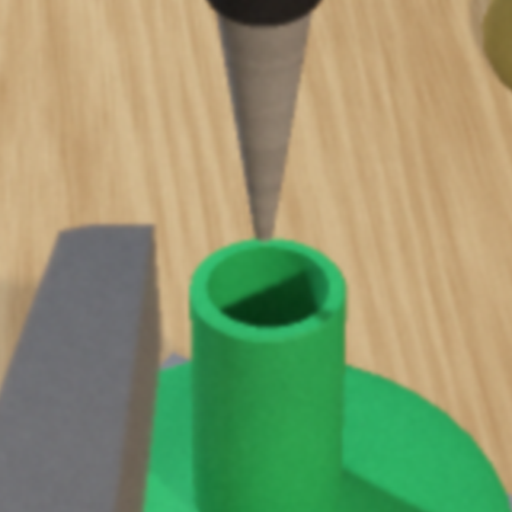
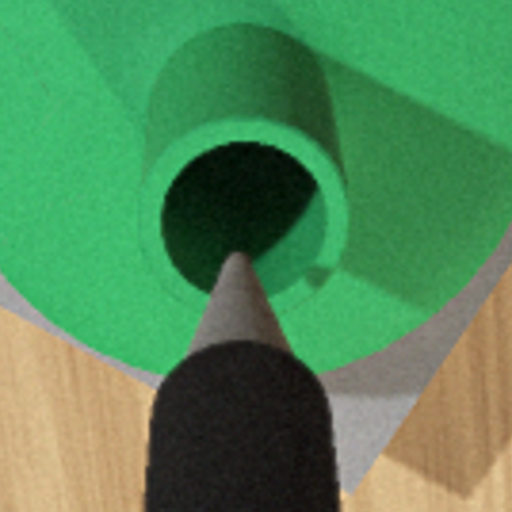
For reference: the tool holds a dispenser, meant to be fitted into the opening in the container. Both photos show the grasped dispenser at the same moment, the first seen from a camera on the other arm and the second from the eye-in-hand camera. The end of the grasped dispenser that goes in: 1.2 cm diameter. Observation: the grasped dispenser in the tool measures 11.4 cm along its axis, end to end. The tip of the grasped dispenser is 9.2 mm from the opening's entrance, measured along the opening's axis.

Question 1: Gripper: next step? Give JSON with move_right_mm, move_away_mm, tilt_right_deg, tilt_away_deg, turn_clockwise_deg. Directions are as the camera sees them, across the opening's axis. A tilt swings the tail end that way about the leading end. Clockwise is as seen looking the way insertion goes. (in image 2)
{"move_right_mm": 0.6, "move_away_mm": -1.0, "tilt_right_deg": 0, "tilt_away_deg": 0, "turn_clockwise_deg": 0}
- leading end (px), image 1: (263, 235)
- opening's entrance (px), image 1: (268, 286)
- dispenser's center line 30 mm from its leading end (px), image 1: (263, 39)
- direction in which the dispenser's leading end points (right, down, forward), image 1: [0.02, 0.85, 0.52]
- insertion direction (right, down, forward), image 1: [0.01, 0.85, 0.52]
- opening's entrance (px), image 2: (243, 222)
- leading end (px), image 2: (238, 265)
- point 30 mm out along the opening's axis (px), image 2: (247, 337)
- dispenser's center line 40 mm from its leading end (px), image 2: (240, 442)
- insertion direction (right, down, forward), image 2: [0.05, -0.47, 0.88]
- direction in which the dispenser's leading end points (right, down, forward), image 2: [0.06, -0.47, 0.88]
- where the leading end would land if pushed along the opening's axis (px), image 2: (237, 232)
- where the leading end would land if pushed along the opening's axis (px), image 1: (263, 291)

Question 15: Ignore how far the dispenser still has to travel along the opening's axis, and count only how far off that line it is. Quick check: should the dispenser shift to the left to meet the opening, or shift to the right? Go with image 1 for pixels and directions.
It should shift to the right.
